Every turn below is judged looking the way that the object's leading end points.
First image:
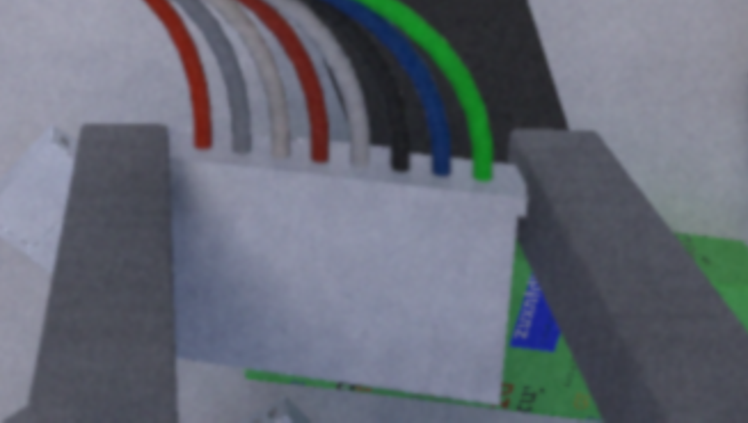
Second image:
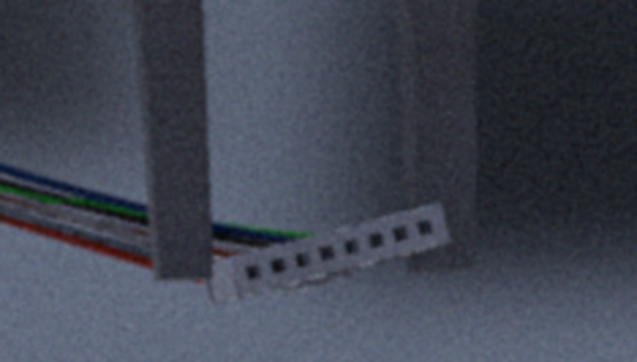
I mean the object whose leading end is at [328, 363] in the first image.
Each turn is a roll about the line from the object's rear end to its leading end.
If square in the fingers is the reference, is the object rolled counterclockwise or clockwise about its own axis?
Clockwise

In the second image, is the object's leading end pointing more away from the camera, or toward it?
Toward

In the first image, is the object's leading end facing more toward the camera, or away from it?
Away
